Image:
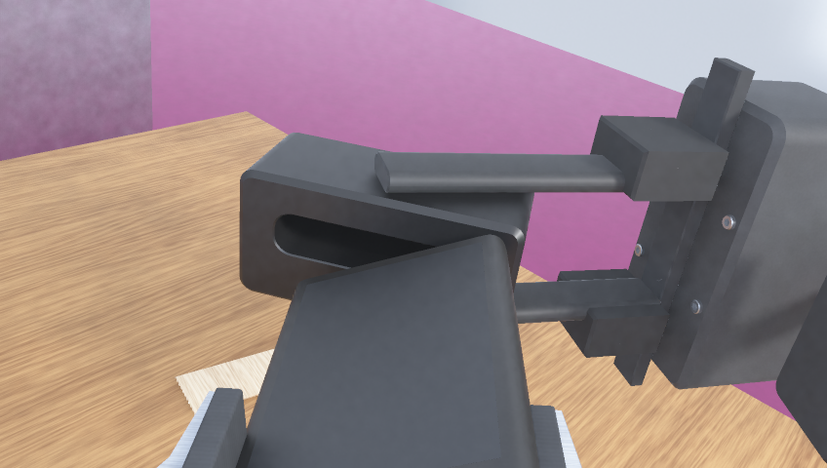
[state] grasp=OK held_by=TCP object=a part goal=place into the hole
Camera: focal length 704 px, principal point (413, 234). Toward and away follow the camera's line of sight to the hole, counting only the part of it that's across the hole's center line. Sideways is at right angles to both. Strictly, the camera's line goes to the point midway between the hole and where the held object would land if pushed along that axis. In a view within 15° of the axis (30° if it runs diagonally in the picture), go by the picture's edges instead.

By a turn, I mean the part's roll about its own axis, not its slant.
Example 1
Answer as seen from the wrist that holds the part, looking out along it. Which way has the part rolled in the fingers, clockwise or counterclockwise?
Counterclockwise
